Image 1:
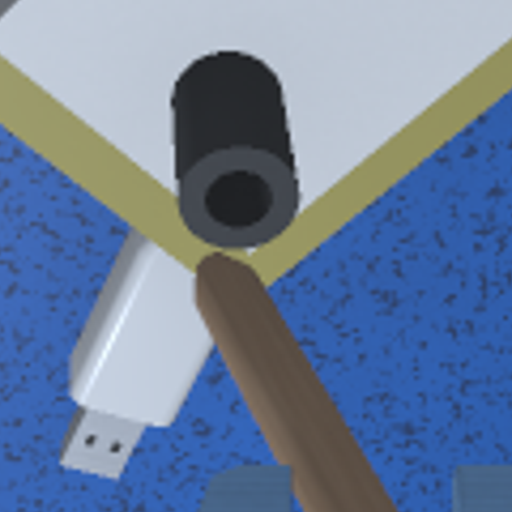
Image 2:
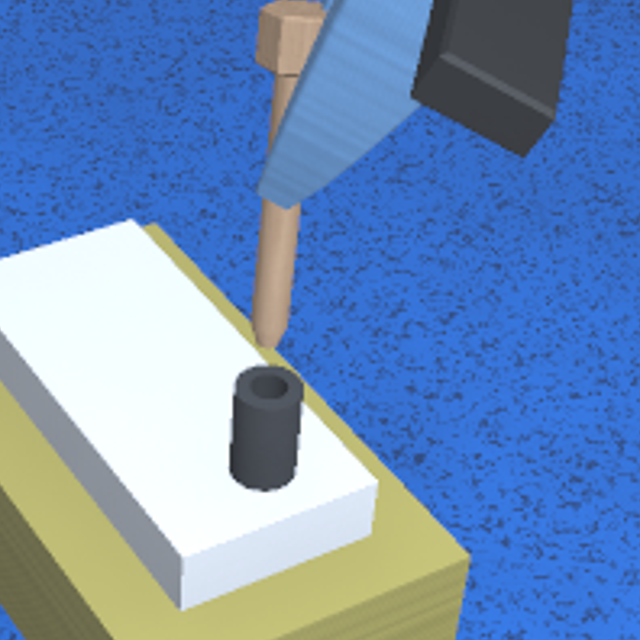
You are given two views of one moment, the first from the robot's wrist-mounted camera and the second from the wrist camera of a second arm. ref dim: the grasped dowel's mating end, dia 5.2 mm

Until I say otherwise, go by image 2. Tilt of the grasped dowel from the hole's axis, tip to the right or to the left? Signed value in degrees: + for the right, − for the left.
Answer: -1.2

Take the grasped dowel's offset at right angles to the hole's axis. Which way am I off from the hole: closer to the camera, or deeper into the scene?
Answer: Closer to the camera.

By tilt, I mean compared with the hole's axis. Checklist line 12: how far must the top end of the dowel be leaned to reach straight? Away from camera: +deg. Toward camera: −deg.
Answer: -14.8°

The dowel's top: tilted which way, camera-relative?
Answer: Away from the camera.

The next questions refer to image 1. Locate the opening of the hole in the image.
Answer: x=238, y=199

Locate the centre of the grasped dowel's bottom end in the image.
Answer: x=213, y=268

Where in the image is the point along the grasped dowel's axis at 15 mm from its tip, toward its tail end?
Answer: x=280, y=386

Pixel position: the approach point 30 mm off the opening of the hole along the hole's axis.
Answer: x=268, y=451

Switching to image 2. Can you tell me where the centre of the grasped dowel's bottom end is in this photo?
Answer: x=266, y=344

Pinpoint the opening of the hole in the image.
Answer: x=269, y=386

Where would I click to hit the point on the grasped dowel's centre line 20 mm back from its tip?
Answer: x=281, y=208

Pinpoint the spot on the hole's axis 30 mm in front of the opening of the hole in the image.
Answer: x=283, y=214

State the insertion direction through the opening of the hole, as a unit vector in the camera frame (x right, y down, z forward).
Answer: [-0.05, 0.73, 0.68]

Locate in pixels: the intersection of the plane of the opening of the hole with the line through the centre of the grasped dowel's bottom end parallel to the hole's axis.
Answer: x=262, y=397

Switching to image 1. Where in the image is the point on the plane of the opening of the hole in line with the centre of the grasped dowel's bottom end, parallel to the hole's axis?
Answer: x=207, y=196

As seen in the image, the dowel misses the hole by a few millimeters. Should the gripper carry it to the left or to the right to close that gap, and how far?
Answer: To the right, 3 mm
